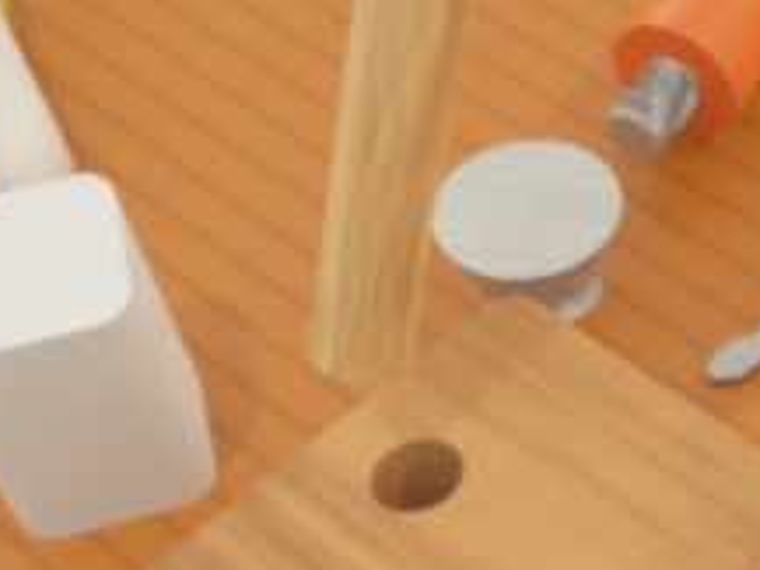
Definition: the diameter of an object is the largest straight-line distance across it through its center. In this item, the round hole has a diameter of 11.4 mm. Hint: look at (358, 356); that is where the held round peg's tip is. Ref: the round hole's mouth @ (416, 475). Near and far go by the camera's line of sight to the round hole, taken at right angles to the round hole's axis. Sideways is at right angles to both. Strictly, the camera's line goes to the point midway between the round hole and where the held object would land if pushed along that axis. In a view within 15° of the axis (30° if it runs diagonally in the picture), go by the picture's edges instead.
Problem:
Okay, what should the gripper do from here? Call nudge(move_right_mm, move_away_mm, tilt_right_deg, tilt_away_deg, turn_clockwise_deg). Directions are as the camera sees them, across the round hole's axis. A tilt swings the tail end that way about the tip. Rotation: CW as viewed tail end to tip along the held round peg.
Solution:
nudge(1.2, -5.8, -25, -5, 0)
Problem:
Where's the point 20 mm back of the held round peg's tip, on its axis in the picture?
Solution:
(381, 203)
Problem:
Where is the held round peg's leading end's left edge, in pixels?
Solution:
(308, 356)
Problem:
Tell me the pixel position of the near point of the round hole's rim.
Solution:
(430, 508)
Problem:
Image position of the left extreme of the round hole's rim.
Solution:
(370, 492)
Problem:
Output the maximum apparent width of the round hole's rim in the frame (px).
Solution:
98
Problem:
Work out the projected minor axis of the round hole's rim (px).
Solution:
70
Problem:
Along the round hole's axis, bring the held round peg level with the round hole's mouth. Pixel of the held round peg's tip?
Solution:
(394, 445)
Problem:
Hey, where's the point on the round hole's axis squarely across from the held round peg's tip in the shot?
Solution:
(381, 386)
